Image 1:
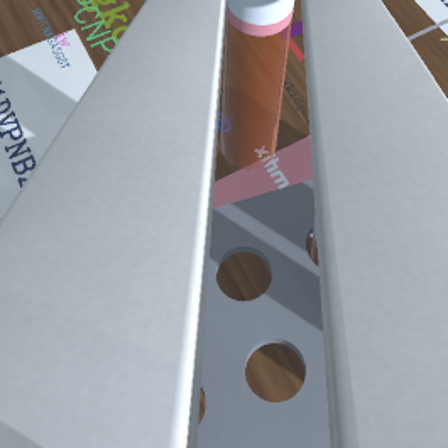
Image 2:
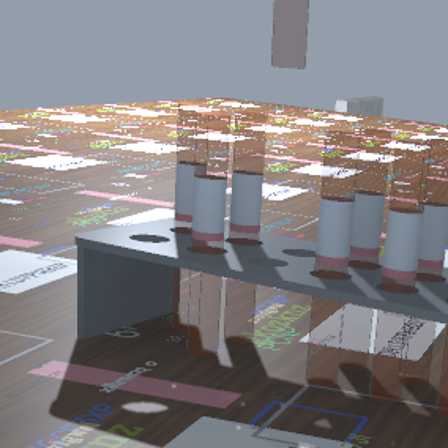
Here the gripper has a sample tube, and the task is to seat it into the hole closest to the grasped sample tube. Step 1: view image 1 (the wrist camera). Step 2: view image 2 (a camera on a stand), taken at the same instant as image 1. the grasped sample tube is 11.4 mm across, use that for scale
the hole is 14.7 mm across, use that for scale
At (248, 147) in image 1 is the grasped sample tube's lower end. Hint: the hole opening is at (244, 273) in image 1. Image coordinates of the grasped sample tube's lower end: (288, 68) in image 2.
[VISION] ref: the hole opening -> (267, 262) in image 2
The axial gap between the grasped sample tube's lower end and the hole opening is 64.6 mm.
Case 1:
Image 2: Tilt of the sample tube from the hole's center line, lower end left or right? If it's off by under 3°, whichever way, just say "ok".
ok
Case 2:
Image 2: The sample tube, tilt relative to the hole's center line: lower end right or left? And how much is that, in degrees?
1.2° right
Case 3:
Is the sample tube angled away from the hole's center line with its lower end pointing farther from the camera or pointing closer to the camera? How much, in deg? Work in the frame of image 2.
1.8° closer
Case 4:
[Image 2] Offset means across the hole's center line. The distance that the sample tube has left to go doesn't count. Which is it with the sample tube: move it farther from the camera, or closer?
Move it closer to the camera, 3 mm.
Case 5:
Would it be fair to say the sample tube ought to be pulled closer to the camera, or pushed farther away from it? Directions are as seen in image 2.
pulled
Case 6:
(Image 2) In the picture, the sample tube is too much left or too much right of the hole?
Too much right
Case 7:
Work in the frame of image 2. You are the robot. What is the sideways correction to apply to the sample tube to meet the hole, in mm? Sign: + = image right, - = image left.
-3 mm
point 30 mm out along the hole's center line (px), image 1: (244, 215)
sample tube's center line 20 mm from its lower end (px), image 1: (252, 89)
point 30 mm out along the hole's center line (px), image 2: (273, 174)
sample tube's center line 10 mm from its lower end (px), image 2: (289, 36)
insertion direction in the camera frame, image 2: [-0.10, 0.93, 0.34]
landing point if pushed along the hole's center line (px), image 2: (274, 261)
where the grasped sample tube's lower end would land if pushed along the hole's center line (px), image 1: (245, 287)
